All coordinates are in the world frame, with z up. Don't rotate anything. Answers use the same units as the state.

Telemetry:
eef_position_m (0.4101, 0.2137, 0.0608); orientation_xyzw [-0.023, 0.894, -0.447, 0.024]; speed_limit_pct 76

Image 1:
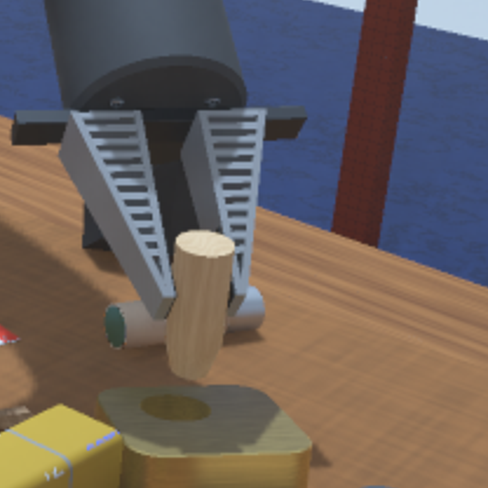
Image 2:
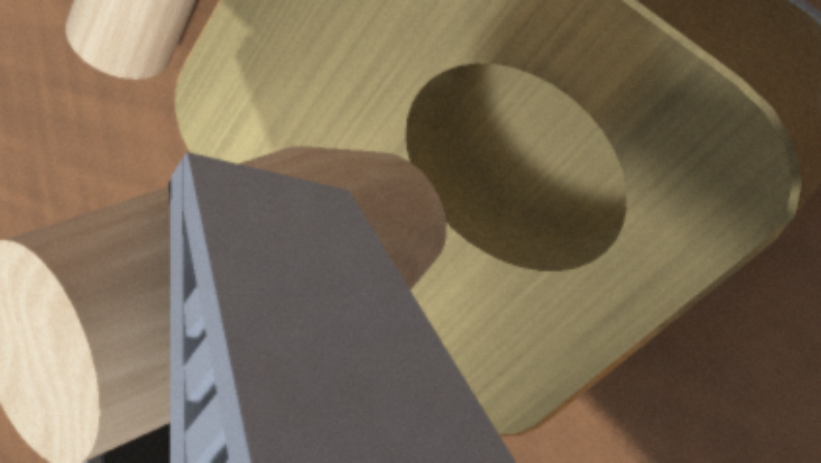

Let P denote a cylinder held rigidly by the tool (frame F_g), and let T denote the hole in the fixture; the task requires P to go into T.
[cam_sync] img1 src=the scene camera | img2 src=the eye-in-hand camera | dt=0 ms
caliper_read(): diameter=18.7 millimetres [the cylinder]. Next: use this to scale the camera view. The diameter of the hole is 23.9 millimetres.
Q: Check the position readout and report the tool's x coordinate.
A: 0.4101 m
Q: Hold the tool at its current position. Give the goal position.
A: (0.4101, 0.2137, 0.0608)
